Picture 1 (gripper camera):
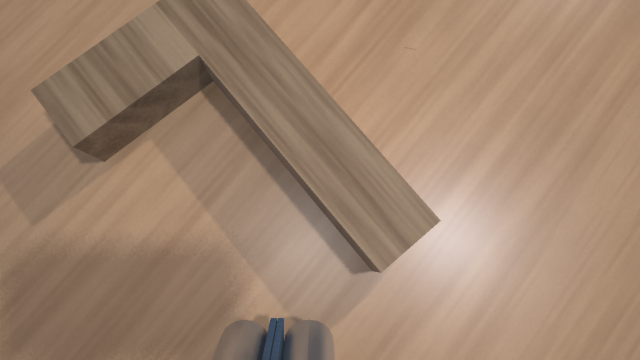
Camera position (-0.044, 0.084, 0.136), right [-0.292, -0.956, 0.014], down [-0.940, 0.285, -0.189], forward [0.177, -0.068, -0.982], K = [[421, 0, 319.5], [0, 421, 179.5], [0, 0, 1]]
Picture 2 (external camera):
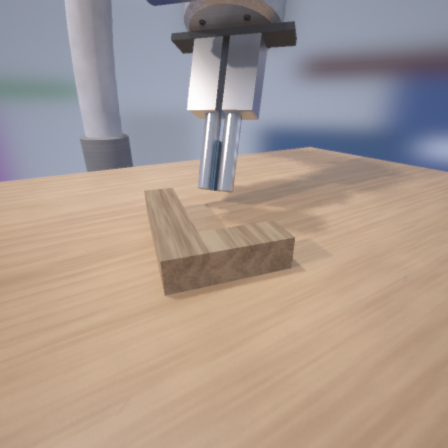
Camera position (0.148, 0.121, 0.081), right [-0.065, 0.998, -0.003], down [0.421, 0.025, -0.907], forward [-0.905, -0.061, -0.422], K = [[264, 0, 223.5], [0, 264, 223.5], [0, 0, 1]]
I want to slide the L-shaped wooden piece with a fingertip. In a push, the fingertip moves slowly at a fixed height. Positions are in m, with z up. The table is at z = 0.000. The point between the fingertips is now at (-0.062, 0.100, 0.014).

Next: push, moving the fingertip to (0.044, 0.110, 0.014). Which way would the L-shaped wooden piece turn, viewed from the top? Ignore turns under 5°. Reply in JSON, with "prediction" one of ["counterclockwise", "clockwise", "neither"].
{"prediction": "clockwise"}
